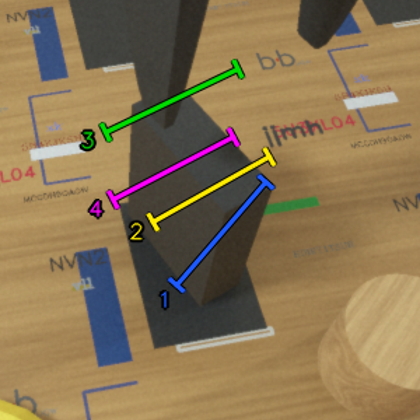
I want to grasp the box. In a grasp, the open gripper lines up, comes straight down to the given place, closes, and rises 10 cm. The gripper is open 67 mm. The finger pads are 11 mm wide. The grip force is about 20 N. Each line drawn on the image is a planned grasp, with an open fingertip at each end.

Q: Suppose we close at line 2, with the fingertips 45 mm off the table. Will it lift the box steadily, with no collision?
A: Yes.
